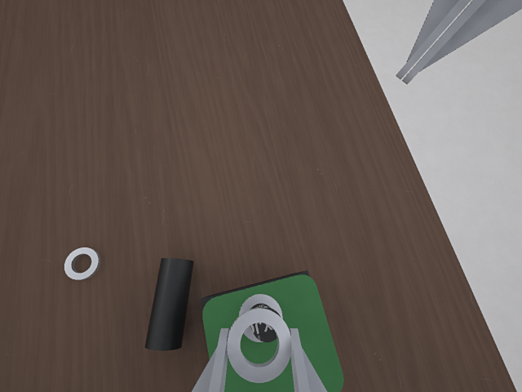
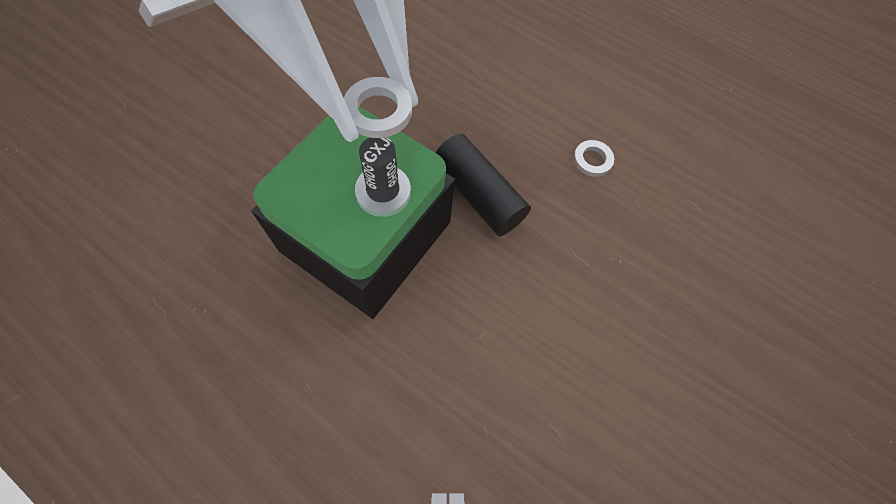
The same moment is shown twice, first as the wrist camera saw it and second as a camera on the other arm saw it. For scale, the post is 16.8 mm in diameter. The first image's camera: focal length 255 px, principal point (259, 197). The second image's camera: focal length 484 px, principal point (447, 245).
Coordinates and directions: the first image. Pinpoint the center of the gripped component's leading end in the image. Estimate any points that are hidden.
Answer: (258, 341)

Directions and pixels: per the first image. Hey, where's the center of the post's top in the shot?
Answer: (267, 325)

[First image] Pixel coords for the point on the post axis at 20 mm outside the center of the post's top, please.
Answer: (273, 331)

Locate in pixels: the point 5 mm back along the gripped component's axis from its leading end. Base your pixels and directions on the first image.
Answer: (259, 344)

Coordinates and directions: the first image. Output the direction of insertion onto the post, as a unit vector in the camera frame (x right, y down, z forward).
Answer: [-0.10, 0.33, 0.94]

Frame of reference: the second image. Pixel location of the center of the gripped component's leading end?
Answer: (378, 111)

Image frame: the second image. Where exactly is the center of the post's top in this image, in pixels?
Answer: (376, 148)

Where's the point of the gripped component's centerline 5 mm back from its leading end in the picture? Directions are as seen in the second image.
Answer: (377, 103)

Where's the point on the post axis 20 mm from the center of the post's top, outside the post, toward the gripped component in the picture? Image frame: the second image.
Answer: (372, 119)

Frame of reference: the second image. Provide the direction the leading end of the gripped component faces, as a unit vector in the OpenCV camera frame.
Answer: [-0.05, 0.41, 0.91]

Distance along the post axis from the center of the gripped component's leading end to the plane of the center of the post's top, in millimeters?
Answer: 16.5 mm

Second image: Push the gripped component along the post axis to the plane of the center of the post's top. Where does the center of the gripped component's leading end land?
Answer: (381, 134)

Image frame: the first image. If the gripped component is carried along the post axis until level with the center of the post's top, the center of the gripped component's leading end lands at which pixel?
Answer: (255, 335)

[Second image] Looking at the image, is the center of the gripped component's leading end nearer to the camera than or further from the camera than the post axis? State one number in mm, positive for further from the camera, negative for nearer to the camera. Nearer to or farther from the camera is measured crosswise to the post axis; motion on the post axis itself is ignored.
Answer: 7.2

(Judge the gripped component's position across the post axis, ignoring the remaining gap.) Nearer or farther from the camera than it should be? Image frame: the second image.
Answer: farther

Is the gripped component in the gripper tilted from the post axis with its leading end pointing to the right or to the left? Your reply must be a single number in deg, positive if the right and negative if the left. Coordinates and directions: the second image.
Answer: 0
